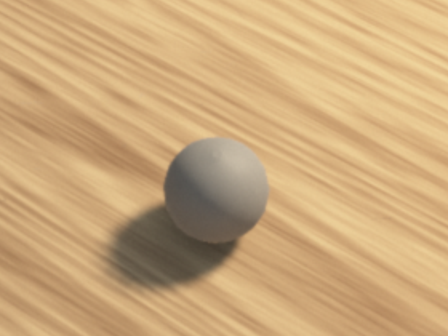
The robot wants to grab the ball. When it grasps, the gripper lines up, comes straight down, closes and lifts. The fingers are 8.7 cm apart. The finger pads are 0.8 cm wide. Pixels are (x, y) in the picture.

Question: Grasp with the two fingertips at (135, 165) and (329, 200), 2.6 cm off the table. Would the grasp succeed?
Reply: Yes
